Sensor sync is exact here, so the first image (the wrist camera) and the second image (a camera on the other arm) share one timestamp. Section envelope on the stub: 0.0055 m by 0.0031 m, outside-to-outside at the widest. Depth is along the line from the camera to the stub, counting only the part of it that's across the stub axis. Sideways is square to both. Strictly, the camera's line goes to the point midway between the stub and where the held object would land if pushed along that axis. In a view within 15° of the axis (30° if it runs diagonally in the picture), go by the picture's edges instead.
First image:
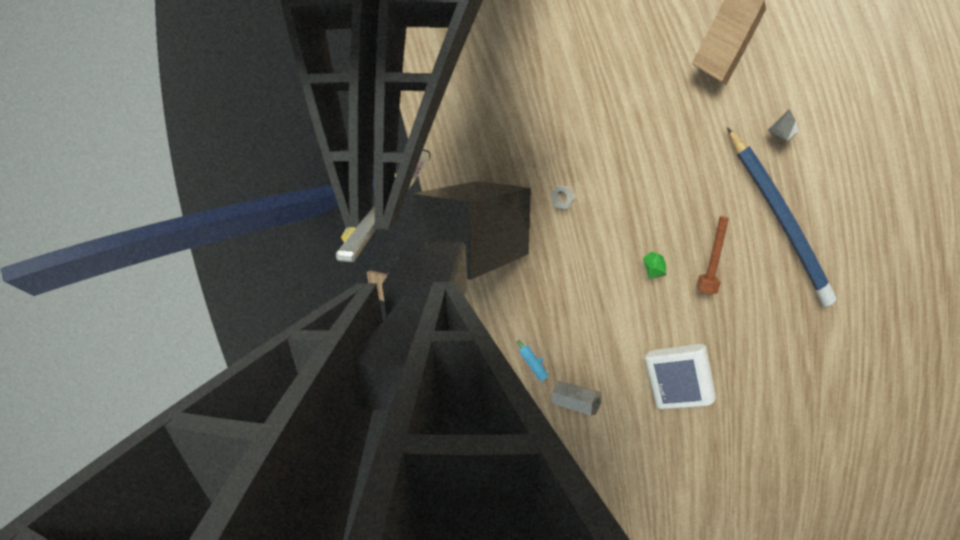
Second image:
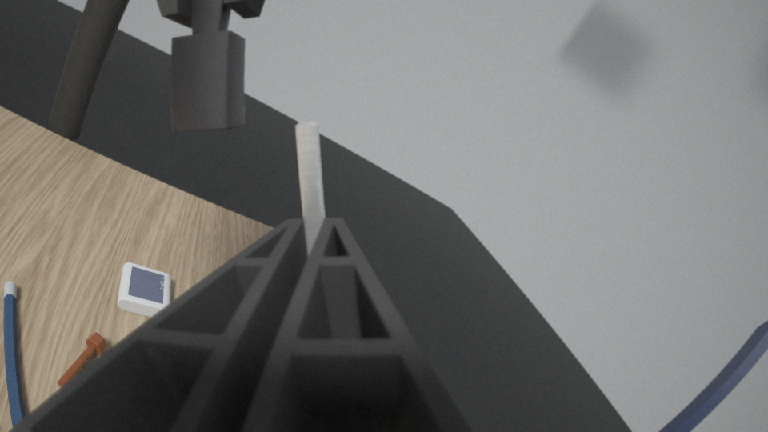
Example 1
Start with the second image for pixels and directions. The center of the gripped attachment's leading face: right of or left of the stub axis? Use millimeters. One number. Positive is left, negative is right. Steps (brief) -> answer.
Leading end at (209, 128), stub at (306, 122)
Gap along the axis ≈ 0.7 mm
Pushed straight on, it lands at (209, 130)
Its miss has a component of 97.7 px left
Scale that way ≈ 3.92 px/mm
Offset = 97.7 / 3.92 = 24.9 mm
So: 24.9
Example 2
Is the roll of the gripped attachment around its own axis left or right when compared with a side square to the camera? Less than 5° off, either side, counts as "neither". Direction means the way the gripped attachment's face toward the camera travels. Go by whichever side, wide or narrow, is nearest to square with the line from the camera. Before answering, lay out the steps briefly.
Across its leading end, its midline runs from (182, 130) to (238, 127)
Square to the camera, that would run from (179, 131) to (239, 126)
So it's rolled about 22° left
So: left
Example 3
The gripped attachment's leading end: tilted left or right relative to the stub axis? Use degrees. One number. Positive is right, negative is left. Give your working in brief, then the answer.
Leading end at (209, 128)
30 mm back along its center line: (210, 15)
If it were straight, that would be at (203, 16)
The difference has a component of 6.9 px right
At about 3.74 px/mm, that's 6.9 / 3.74 = 1.8 mm
Its tail end leans asin(1.8 / 30) = 3° that way, so its leading end points left
So: -3
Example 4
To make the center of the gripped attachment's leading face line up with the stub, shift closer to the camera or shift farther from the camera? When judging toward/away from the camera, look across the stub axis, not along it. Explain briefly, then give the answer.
The second image: leading end at (209, 128), stub at (306, 122)
The first image: leading end at (436, 265), stub at (344, 257)
Let g be the gap along the axis, d the offset away from the second image's camera, and s the offset to the right in the second image
s ≈ -24.9 mm
In the second image it looks 1.0 mm out along the axis: 1.0 g + 0.05 d + 0.01 s = 1.0
In the first image it looks 21.5 mm across the axis (right is positive): 0.83 d - 0.55 s = 21.5
Solving: g = 0.8 mm, d = 9.4 mm
So: closer
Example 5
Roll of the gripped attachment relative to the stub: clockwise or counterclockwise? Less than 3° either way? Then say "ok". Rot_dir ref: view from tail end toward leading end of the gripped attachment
counterclockwise
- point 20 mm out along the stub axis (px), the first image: (321, 290)
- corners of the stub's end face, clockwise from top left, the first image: (338, 254), (351, 255), (351, 260), (338, 259)
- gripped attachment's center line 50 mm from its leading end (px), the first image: (391, 381)
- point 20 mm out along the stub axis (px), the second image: (302, 41)
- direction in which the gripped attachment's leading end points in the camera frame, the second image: [-0.03, 0.95, 0.30]
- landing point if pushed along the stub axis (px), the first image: (437, 264)
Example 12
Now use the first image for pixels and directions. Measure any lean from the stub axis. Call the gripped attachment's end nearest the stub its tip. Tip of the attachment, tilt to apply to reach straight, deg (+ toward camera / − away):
-2°
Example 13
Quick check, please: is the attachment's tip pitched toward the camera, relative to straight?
Yes
